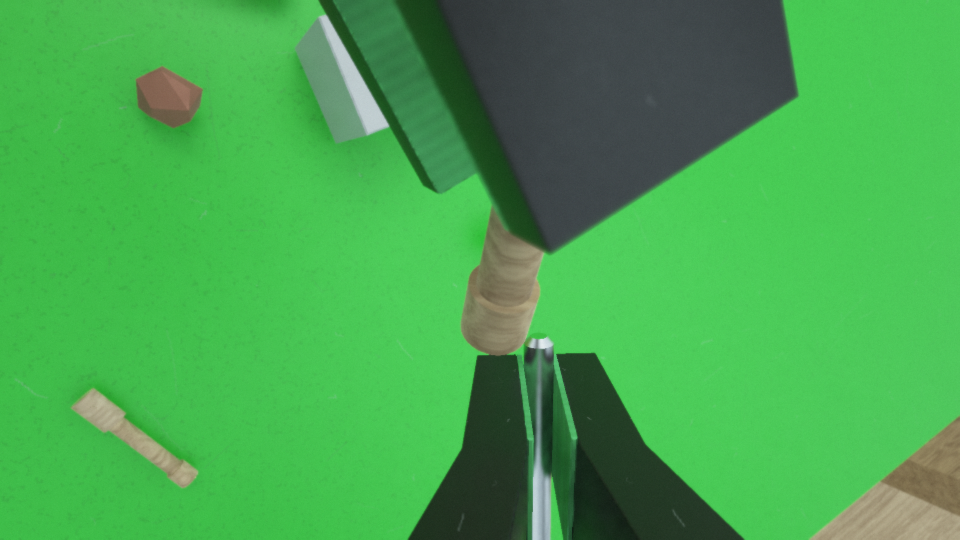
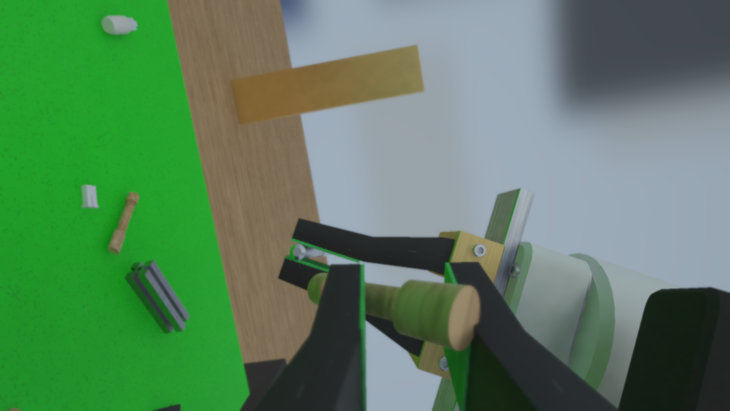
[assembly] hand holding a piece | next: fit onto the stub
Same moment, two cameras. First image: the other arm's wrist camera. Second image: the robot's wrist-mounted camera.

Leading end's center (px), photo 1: (493, 329)
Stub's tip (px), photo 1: (538, 335)
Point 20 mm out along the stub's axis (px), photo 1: (539, 221)
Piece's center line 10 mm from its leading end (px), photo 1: (505, 282)
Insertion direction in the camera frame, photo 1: [0.02, 0.96, 0.28]
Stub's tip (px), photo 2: (297, 252)
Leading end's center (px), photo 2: (322, 289)
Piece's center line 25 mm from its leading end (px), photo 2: (361, 297)
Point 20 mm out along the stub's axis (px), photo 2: (285, 252)
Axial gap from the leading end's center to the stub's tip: 6 mm
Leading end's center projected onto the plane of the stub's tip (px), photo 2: (324, 287)
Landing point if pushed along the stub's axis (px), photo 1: (494, 368)

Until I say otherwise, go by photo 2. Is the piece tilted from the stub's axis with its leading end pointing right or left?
Left

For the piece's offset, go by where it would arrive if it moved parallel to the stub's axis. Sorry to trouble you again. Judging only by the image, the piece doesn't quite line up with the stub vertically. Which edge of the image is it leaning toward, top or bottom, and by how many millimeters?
Bottom, 11 mm
